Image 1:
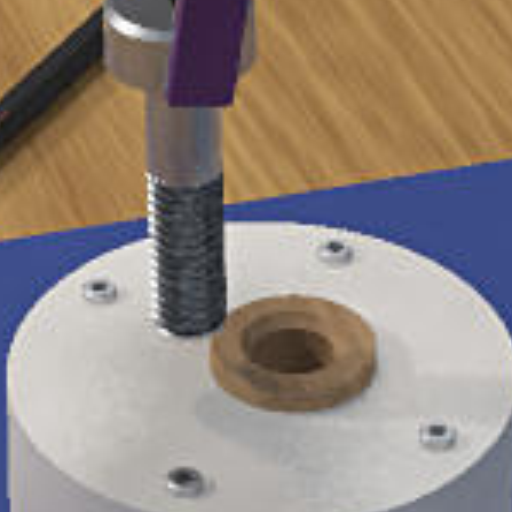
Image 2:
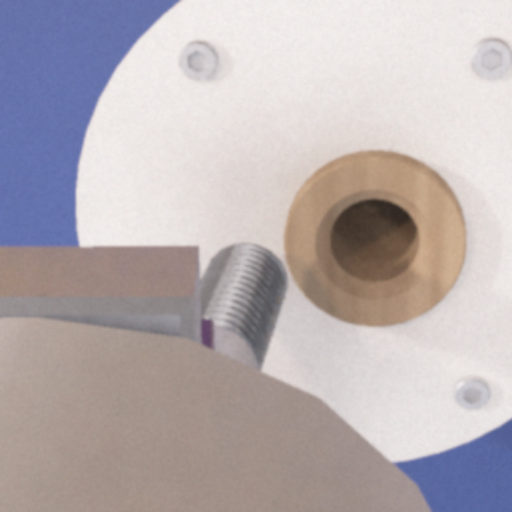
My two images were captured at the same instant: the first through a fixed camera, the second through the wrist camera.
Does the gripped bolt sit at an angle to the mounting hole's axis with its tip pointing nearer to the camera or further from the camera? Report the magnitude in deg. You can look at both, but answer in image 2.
0°
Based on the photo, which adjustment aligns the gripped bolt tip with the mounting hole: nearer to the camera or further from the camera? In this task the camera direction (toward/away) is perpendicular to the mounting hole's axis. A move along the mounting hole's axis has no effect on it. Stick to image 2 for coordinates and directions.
nearer
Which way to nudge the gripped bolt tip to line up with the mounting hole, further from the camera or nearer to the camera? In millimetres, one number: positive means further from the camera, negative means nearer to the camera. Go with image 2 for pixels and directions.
-5.4
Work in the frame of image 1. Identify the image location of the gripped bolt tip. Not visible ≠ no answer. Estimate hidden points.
(190, 321)
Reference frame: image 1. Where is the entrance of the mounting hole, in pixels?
(293, 341)
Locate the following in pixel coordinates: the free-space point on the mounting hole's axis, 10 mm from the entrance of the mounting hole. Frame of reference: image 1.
(294, 287)
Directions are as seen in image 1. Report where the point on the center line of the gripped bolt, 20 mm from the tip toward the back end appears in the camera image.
(186, 209)
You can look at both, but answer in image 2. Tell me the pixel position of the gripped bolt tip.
(247, 280)
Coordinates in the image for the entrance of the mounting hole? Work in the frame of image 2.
(374, 246)
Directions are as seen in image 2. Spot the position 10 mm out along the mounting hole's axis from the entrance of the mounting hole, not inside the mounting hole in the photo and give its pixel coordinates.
(372, 272)
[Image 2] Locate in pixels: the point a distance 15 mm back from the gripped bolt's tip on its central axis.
(228, 324)
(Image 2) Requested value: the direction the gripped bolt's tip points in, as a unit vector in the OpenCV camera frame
[0.16, -0.39, 0.91]
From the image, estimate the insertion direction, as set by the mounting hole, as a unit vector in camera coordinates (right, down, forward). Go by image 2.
[0.13, -0.41, 0.90]
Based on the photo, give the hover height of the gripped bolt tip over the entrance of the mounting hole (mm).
8.6
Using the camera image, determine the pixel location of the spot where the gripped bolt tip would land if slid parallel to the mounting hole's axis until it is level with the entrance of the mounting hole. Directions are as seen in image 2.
(254, 257)
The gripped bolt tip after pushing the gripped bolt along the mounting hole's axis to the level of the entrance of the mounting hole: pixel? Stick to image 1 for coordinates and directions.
(190, 367)
